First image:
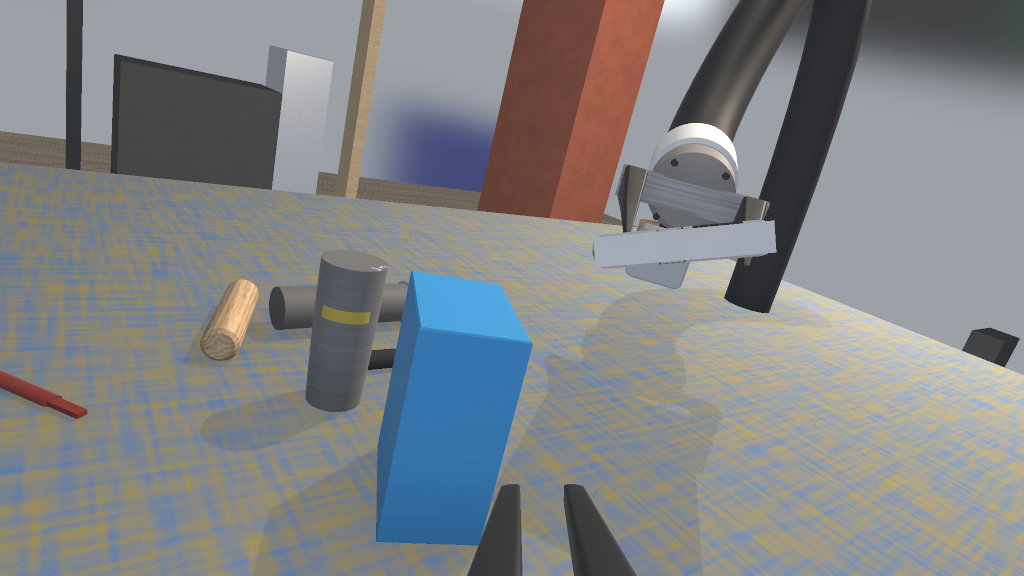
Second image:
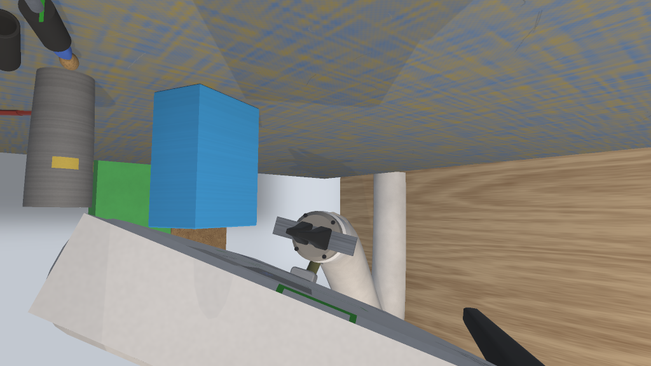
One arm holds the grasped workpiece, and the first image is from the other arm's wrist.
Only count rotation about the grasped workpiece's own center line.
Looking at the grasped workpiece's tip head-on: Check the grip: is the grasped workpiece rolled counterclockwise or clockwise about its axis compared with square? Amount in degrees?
21° counterclockwise
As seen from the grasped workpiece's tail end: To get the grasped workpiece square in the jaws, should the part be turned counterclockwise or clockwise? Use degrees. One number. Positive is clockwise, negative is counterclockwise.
-21
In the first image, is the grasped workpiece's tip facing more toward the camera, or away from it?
toward
